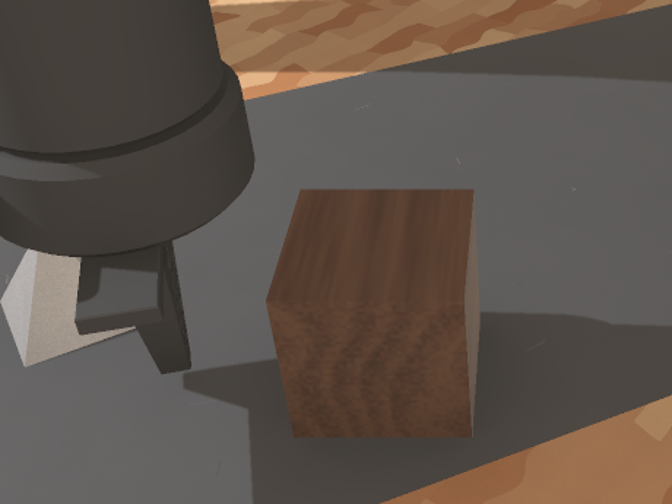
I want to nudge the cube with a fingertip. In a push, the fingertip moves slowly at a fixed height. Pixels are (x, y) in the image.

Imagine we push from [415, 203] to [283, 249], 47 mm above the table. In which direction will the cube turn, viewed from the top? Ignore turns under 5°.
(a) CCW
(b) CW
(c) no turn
a
